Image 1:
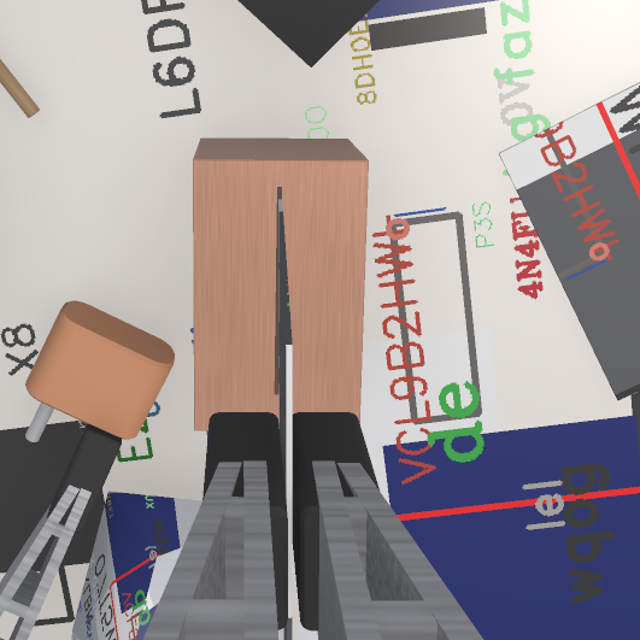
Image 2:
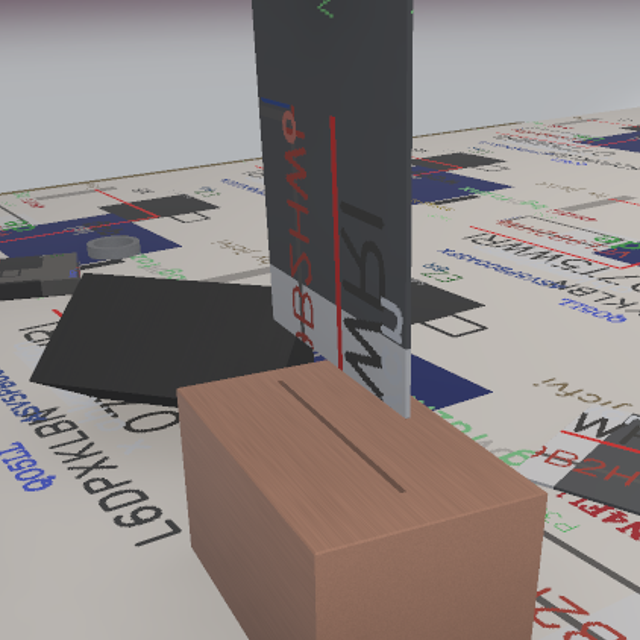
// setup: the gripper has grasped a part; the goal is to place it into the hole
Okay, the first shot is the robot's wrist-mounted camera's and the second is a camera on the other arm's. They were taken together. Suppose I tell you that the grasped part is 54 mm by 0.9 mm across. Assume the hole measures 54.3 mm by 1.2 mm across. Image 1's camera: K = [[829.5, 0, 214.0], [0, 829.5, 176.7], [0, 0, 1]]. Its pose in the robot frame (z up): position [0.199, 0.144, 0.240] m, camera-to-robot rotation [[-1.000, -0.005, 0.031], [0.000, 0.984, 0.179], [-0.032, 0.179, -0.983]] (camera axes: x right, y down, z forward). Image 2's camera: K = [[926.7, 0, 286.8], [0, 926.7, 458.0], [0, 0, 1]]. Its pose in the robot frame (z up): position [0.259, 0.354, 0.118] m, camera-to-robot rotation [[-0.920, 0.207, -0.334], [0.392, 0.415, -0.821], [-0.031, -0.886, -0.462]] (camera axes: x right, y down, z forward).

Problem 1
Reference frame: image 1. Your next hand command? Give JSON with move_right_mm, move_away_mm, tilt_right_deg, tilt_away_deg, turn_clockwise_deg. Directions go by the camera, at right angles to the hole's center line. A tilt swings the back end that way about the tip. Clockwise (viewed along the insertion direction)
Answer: {"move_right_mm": 0.0, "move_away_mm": -0.1, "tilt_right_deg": 2, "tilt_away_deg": 0, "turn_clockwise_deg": 1}
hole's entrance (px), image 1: (278, 293)
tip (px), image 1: (280, 312)
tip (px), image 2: (333, 363)
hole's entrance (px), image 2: (333, 429)
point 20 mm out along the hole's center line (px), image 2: (332, 330)
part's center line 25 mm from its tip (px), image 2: (328, 229)
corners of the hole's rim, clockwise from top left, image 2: (278, 383), (284, 382), (403, 488), (397, 490)
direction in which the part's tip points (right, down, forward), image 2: [0.06, 0.87, 0.48]
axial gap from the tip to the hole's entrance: 14 mm
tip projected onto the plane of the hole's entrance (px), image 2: (333, 429)
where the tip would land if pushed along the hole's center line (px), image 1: (278, 293)
